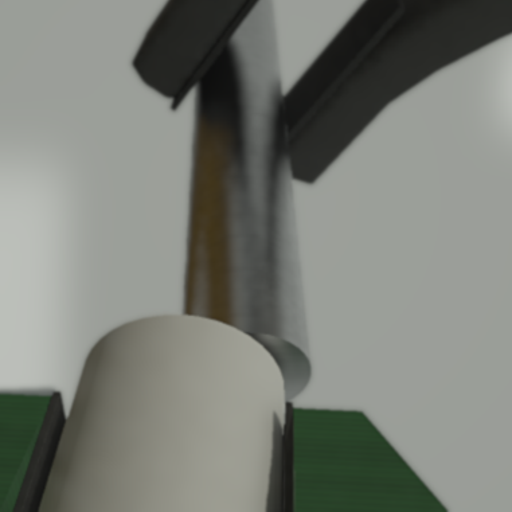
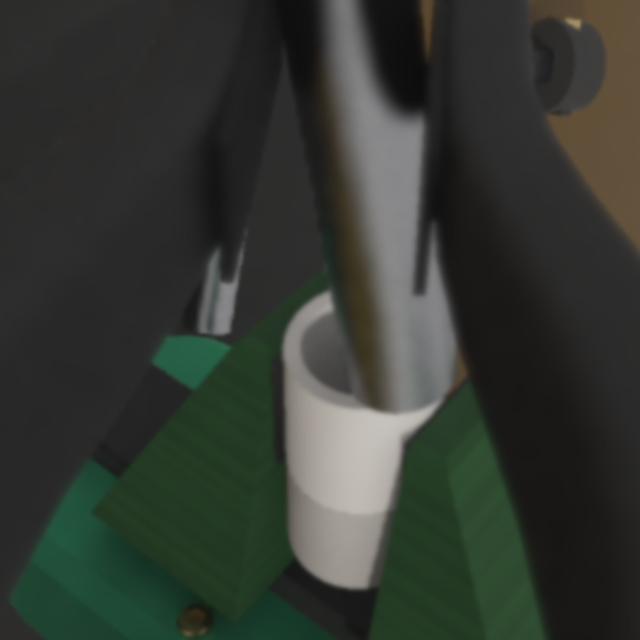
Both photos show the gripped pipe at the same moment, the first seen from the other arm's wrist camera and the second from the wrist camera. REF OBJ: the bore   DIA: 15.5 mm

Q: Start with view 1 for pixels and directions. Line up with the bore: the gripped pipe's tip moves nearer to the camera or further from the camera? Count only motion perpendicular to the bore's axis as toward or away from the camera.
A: Further
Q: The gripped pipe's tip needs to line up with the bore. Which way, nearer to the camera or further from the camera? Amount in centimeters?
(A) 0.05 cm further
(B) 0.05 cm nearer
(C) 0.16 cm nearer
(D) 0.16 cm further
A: D
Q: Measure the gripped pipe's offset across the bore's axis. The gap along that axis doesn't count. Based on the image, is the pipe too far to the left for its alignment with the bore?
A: No
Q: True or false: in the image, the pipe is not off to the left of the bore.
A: True
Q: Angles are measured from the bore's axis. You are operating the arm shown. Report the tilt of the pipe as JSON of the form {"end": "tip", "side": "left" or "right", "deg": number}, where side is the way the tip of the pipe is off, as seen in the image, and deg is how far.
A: {"end": "tip", "side": "right", "deg": 5}
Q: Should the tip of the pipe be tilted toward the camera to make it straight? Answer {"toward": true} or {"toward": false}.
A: {"toward": true}
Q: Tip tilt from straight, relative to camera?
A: 6° away from the camera.
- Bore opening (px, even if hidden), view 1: [183, 387]
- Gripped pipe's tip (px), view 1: [245, 374]
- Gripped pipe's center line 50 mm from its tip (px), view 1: [238, 85]
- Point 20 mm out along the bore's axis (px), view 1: [204, 253]
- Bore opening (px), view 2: [367, 343]
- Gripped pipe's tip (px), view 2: [401, 367]
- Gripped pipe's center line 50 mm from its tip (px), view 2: [350, 10]
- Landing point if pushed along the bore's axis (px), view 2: [401, 373]
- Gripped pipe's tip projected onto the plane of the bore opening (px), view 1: [244, 383]
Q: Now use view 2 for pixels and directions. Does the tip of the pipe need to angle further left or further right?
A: Further left
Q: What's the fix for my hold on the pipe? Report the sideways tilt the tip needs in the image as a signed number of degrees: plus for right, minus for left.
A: -7°
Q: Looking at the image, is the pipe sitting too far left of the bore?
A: No
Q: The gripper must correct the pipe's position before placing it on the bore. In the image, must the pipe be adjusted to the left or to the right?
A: To the left
